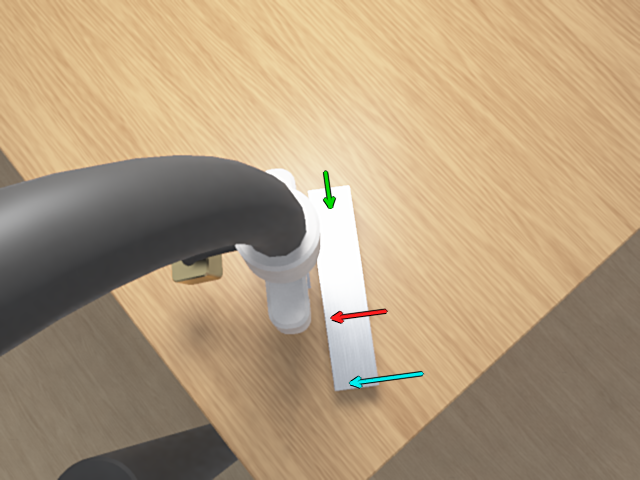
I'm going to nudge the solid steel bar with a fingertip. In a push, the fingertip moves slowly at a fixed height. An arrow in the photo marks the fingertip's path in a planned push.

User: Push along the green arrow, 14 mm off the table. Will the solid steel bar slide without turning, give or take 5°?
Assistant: Yes.

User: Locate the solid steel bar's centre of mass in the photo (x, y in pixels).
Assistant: (341, 286)
